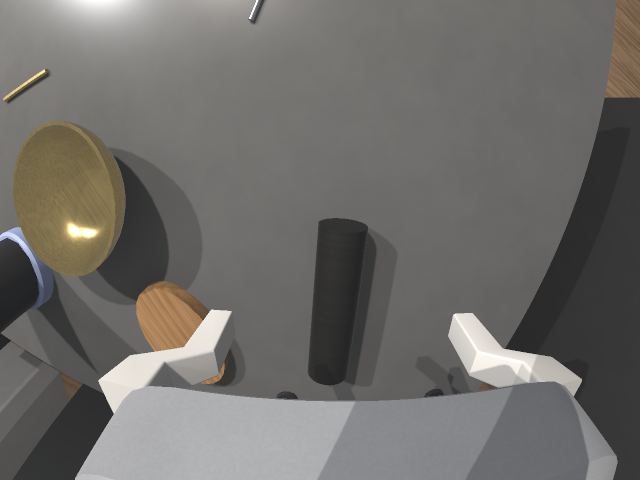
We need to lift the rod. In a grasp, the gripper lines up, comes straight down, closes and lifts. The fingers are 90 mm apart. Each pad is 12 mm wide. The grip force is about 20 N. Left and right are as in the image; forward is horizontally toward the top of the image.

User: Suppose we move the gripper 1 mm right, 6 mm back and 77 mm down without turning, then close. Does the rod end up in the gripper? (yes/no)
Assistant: no
